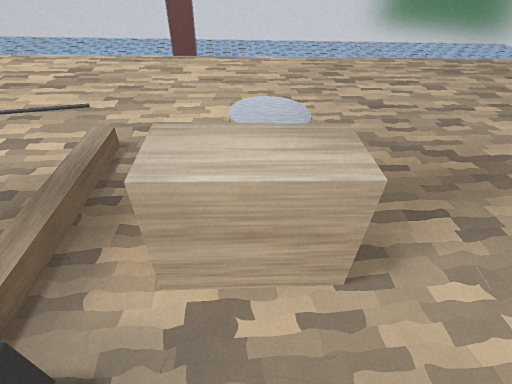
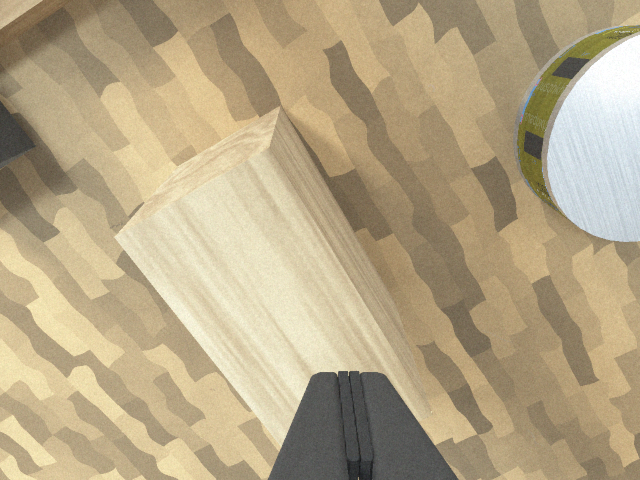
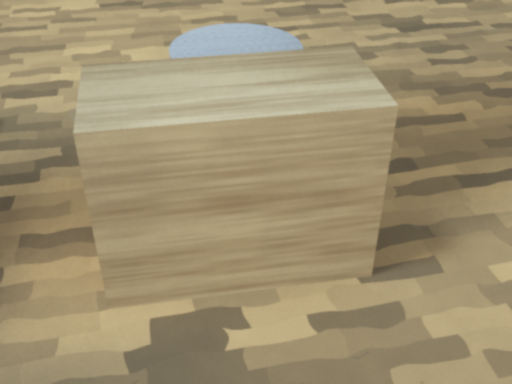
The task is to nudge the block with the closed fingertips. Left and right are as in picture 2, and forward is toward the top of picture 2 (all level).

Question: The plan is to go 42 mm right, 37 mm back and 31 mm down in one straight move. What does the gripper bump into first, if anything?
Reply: Nothing
